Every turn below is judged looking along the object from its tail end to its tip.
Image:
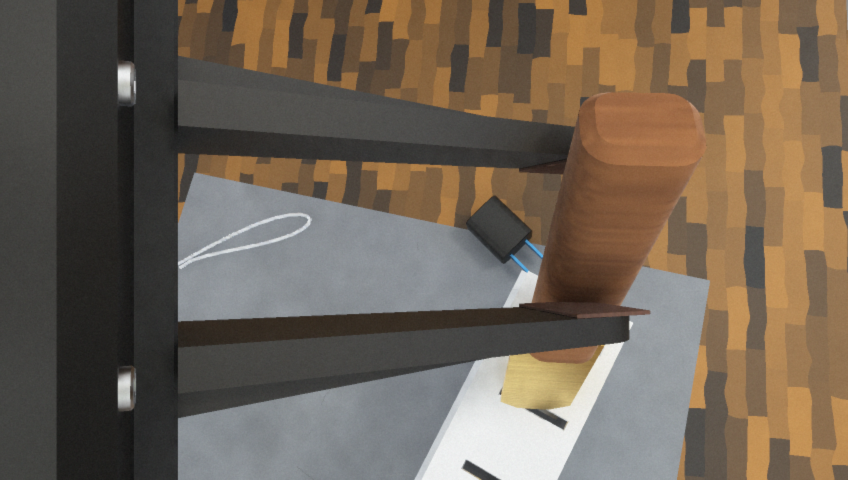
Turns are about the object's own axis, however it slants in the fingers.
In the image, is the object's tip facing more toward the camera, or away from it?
away
